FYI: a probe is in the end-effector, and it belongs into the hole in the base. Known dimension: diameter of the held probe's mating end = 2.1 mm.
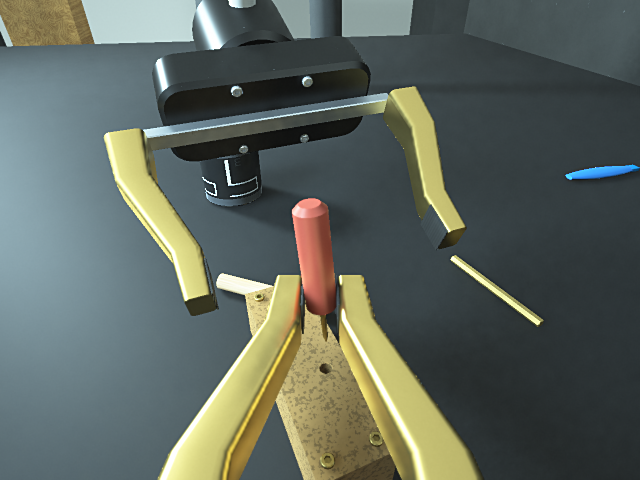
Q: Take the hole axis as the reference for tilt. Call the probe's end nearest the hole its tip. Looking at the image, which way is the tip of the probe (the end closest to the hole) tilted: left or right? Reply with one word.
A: right
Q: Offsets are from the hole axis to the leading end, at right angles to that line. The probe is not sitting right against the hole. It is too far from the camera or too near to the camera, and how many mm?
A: Too far from the camera, by 3.3 mm.
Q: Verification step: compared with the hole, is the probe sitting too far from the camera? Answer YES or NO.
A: YES
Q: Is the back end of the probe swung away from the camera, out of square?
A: Yes
